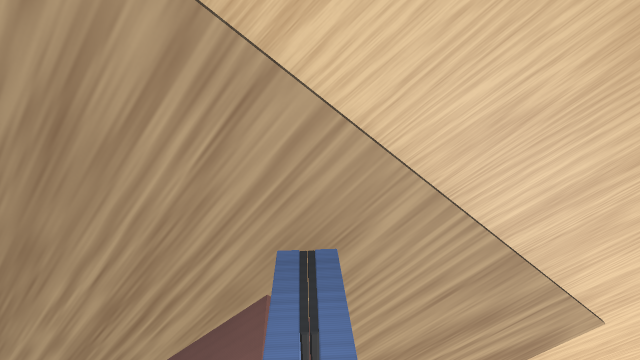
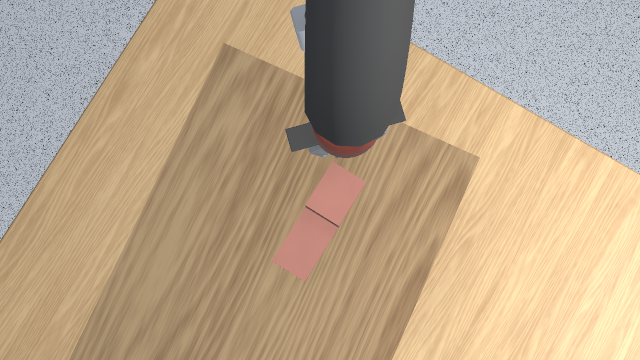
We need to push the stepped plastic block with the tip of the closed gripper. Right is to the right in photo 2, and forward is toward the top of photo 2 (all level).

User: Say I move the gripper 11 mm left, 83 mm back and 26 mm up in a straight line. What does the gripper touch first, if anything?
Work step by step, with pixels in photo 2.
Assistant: Path of the gripper's tip: (341, 144) to (331, 226)
Height above the table: 6 mm to 32 mm
After 9 mm, a finger hits the stepped plastic block at (333, 162).
Answer: The stepped plastic block
